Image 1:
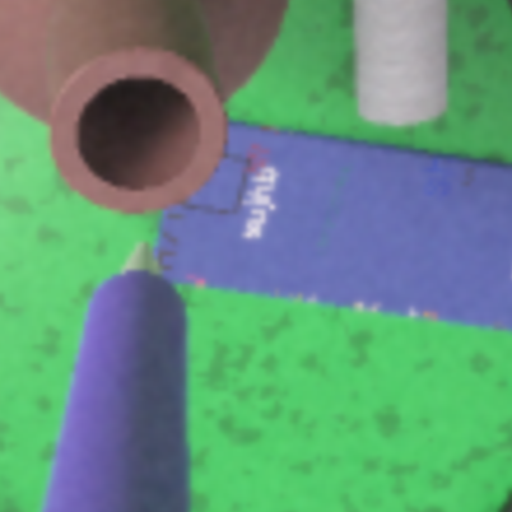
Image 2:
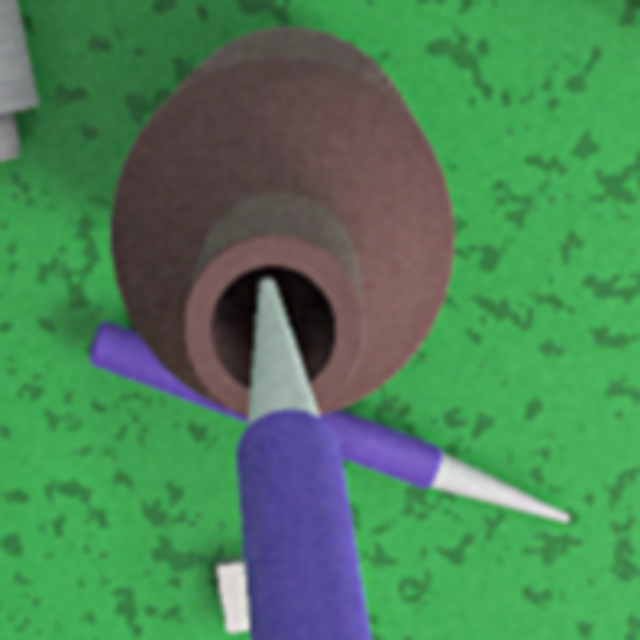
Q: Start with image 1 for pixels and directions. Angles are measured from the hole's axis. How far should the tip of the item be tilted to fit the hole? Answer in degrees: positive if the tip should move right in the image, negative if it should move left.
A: -2°
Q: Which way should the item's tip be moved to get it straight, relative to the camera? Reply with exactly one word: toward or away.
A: toward
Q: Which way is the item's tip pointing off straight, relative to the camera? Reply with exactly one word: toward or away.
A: away
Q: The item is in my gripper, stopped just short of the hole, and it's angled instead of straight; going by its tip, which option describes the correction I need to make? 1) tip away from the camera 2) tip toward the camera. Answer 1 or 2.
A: 2
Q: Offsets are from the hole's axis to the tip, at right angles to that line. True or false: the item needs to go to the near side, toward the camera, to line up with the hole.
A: True
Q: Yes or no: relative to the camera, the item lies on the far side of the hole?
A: Yes
